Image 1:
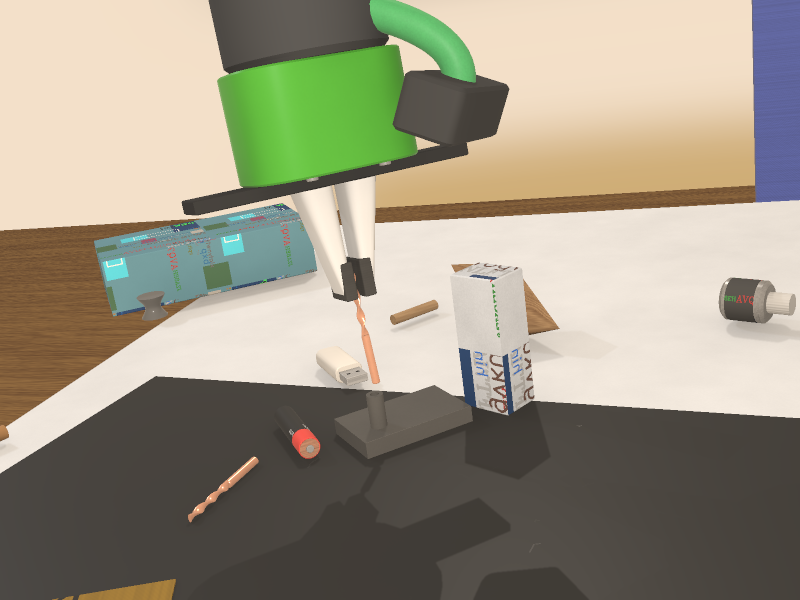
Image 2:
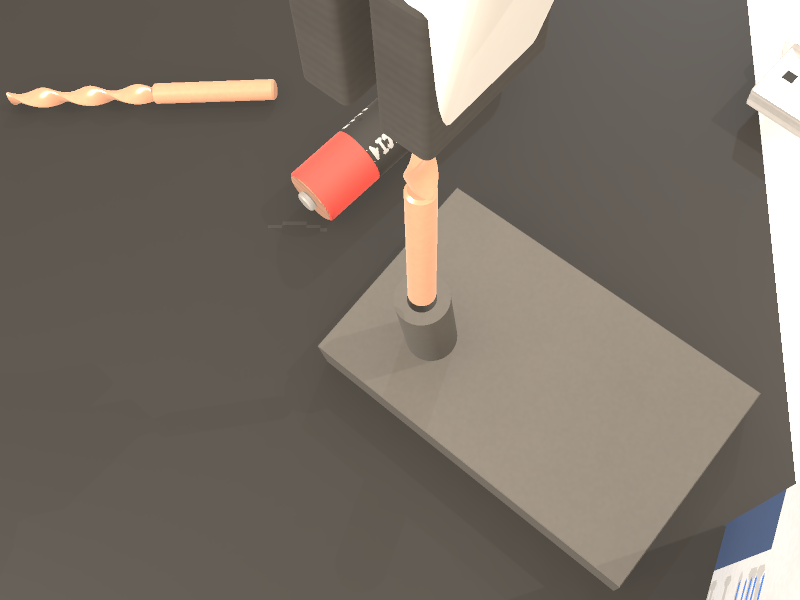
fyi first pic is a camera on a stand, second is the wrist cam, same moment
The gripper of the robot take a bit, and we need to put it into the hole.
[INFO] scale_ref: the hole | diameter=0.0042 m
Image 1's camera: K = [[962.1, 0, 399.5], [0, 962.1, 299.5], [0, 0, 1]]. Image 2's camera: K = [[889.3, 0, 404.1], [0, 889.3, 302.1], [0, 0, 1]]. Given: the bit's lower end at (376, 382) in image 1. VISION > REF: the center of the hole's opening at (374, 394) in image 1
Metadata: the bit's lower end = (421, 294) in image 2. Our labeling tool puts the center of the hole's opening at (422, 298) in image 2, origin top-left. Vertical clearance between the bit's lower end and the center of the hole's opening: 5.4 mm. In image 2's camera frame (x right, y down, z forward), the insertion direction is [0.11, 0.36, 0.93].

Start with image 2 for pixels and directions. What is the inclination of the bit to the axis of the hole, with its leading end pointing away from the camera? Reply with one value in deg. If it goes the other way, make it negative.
-6
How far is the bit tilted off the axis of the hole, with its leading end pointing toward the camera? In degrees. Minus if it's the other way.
6
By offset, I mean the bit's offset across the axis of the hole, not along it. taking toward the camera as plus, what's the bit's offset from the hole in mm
+2 mm
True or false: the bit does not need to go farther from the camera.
False
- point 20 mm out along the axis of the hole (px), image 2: (406, 235)
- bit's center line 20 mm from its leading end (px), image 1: (366, 341)
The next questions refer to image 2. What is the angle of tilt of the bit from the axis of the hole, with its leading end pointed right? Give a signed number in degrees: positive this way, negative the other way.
-6
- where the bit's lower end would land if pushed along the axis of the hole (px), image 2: (425, 309)
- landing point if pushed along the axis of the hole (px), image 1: (378, 393)
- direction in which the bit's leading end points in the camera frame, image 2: [0.02, 0.48, 0.88]
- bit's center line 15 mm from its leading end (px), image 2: (421, 231)
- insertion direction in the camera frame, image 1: [0.13, 0.94, 0.30]
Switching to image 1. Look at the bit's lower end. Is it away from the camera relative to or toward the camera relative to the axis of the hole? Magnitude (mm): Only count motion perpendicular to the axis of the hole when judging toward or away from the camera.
0 mm
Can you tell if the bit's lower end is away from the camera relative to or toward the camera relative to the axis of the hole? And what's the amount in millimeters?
0 mm
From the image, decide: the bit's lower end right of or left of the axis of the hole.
right
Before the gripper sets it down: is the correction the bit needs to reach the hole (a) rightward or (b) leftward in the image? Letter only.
b
